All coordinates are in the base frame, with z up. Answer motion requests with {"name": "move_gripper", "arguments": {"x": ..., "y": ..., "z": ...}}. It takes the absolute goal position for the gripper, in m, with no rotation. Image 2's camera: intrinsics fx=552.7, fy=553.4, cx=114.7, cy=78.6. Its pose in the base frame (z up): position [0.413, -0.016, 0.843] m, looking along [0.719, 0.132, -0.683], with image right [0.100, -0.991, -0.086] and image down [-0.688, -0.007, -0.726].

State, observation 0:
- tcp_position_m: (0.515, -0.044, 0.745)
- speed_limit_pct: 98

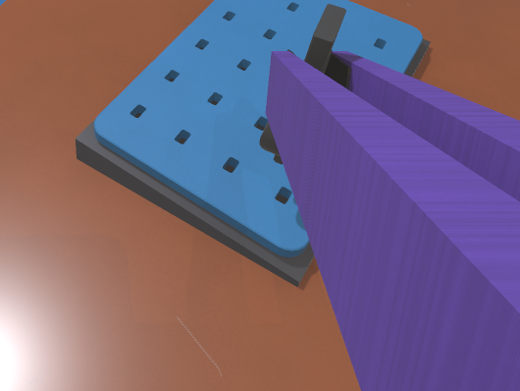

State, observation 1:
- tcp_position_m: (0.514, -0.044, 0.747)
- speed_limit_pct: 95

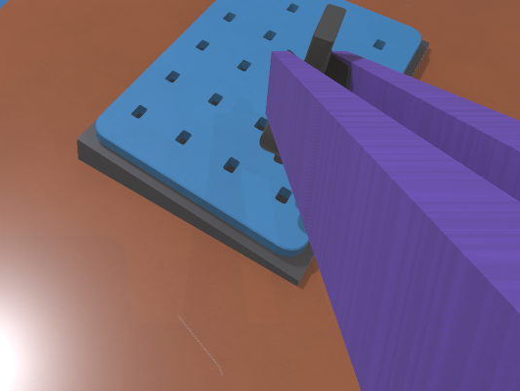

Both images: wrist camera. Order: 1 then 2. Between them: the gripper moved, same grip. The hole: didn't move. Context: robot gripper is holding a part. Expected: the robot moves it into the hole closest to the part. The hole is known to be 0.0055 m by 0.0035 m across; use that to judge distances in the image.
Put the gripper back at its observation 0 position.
{"name": "move_gripper", "arguments": {"x": 0.515, "y": -0.044, "z": 0.745}}
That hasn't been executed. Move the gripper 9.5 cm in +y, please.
{"name": "move_gripper", "arguments": {"x": 0.514, "y": 0.051, "z": 0.747}}
